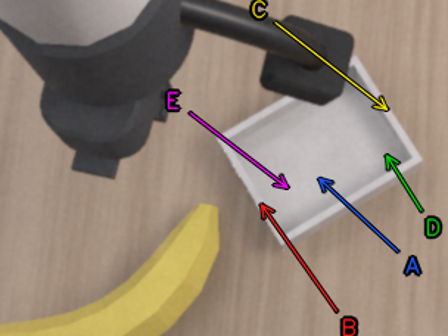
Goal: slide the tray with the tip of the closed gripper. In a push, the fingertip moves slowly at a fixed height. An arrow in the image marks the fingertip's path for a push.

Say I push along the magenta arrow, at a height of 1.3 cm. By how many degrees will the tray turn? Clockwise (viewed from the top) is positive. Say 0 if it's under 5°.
-33
